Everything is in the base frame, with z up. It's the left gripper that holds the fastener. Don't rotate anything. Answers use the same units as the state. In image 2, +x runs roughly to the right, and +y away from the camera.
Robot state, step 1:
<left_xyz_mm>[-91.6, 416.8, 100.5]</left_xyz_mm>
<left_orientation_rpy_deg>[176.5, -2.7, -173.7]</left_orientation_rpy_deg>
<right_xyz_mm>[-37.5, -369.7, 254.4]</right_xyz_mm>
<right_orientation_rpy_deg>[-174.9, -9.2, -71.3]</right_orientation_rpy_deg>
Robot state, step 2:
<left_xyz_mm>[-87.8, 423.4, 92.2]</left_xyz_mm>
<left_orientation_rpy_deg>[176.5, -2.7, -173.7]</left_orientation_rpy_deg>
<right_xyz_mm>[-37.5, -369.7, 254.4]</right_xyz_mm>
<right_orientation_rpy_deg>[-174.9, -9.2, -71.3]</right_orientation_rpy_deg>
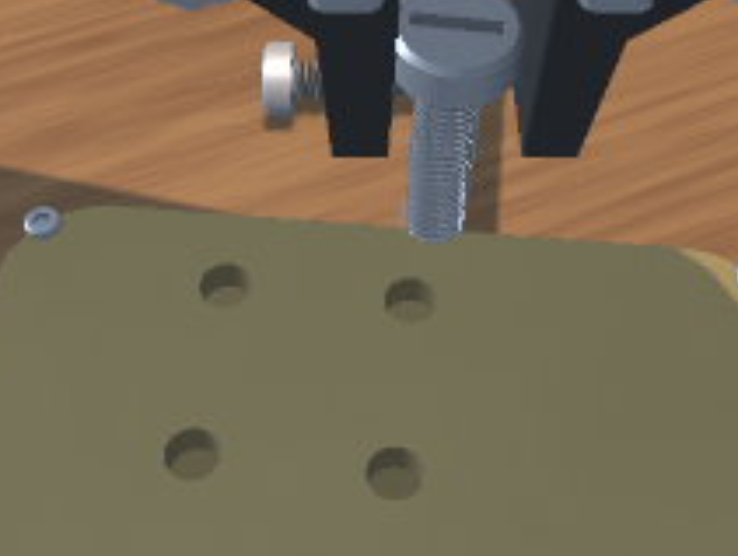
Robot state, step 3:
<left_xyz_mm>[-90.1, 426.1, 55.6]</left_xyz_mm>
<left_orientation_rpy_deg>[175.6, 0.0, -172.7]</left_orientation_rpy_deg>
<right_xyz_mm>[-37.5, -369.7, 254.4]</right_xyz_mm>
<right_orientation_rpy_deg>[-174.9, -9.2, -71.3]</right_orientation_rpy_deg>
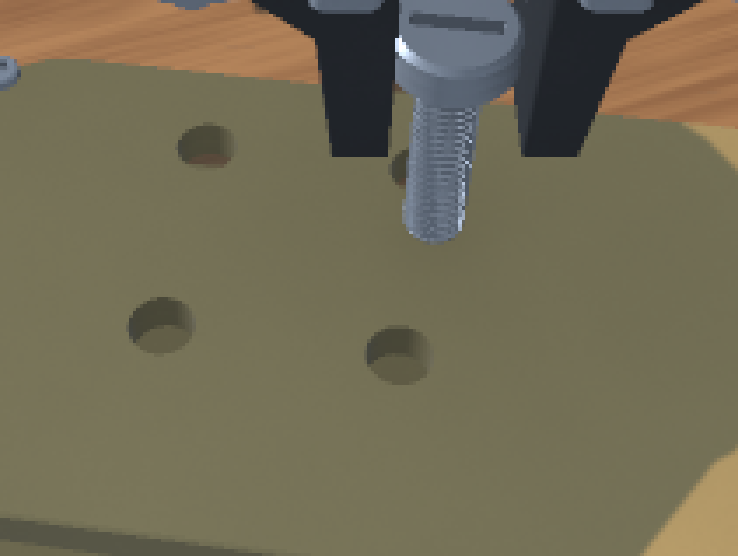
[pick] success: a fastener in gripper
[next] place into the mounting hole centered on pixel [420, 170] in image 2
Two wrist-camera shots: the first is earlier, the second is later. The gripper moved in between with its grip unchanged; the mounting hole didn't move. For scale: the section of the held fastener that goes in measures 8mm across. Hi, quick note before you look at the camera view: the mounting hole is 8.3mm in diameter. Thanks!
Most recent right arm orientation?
[-174.9, -9.2, -71.3]
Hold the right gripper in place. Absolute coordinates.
[-37.5, -369.7, 254.4]
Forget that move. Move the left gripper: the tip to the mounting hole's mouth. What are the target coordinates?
[-92.3, 436.3, 53.2]
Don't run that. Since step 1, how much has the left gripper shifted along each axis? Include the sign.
[1.5, 9.3, -44.9]
